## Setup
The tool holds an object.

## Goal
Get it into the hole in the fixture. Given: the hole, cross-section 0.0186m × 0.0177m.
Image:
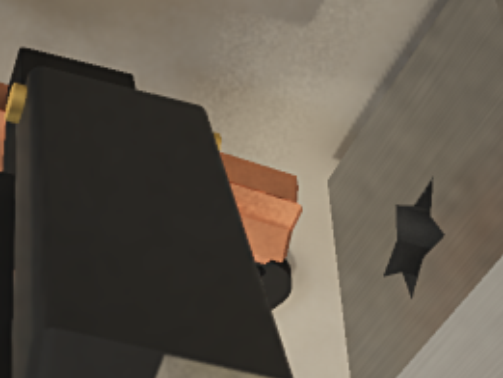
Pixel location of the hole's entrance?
[413, 238]
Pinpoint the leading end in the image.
[288, 225]
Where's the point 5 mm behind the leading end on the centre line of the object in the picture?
[257, 215]
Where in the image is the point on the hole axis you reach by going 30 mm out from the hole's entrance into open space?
[225, 189]
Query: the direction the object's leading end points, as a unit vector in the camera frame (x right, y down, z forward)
[0.95, 0.30, 0.05]
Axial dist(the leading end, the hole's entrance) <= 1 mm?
No
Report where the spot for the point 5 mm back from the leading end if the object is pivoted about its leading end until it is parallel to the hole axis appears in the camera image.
[258, 217]
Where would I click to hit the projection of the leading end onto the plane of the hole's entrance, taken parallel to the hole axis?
[383, 250]
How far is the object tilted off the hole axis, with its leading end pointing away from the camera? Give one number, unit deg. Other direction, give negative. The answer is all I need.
-5
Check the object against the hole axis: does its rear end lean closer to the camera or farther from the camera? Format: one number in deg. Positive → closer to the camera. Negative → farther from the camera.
-5
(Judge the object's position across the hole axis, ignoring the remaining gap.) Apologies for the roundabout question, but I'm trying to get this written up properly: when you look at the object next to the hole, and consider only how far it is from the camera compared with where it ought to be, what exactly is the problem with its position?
It's too far from the camera
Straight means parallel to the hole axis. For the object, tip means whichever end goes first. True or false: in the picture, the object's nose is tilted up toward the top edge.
False
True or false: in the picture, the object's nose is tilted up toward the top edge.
False
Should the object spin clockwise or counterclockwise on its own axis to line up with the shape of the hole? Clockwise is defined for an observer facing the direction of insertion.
Clockwise
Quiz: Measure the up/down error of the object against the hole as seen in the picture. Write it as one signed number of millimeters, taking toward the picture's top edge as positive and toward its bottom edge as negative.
-2.9 mm
